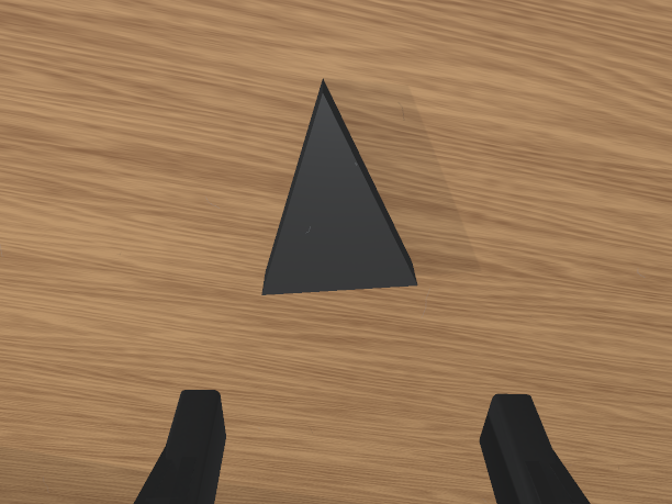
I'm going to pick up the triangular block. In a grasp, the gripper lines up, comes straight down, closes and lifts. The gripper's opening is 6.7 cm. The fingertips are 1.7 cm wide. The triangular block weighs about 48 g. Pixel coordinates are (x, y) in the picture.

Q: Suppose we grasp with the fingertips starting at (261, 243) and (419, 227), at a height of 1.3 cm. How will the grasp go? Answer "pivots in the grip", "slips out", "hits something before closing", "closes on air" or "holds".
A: holds
